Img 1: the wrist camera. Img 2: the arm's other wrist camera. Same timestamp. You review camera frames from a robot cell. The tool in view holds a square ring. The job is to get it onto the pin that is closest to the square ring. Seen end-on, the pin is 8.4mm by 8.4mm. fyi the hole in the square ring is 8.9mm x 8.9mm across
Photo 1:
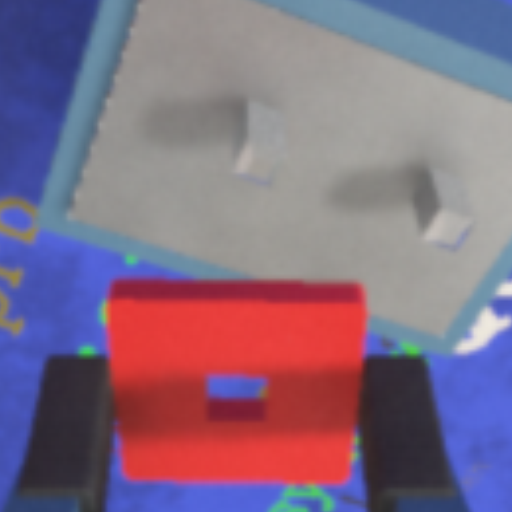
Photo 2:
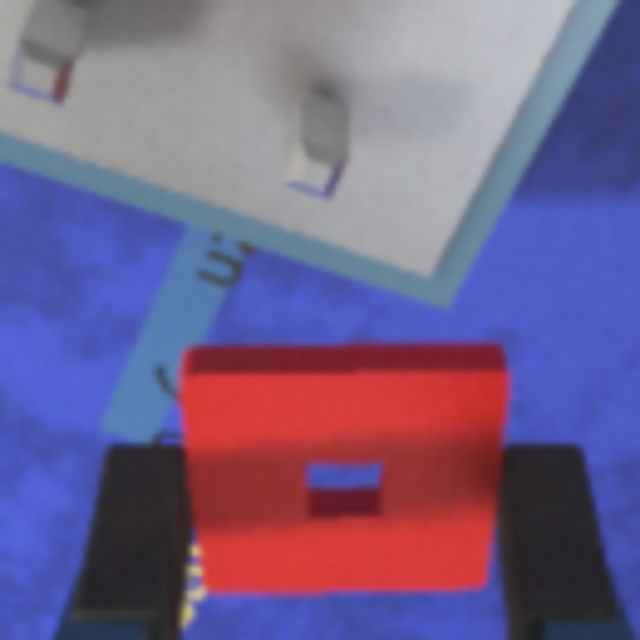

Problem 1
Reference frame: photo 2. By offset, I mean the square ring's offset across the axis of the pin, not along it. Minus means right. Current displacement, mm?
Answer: -4.6 mm
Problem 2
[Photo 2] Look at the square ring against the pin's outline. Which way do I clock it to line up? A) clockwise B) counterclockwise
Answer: A
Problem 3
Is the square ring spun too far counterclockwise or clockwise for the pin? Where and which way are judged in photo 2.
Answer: Counterclockwise
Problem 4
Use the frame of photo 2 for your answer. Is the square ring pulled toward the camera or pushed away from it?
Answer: pushed
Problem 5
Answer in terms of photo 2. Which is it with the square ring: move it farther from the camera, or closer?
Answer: Move it closer to the camera, 2.2 mm.
